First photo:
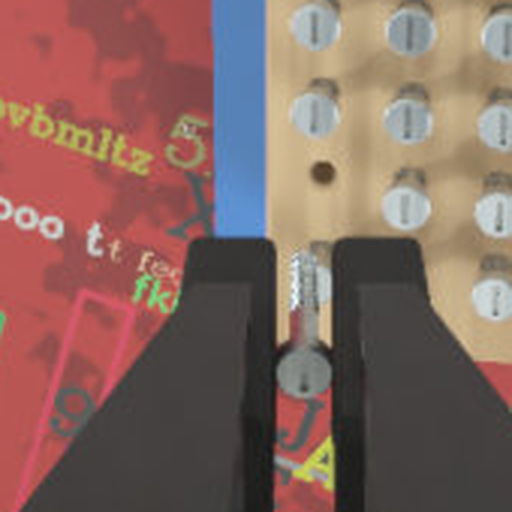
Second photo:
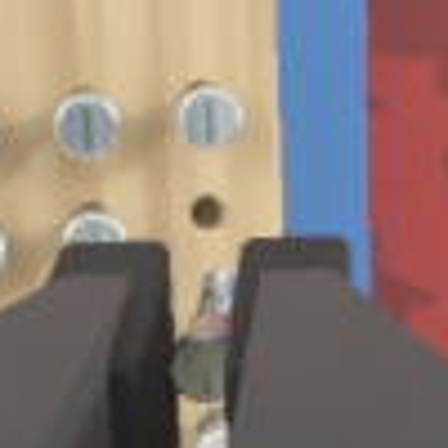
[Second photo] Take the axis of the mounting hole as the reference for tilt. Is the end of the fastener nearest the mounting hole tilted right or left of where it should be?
right
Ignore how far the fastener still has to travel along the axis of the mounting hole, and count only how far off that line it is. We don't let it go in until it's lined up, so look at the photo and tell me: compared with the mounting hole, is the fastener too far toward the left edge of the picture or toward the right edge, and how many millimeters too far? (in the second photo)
Toward the left edge, 1.0 mm
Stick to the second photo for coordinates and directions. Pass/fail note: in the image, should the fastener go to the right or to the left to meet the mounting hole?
To the right
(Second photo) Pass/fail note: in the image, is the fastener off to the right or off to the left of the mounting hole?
Off to the left
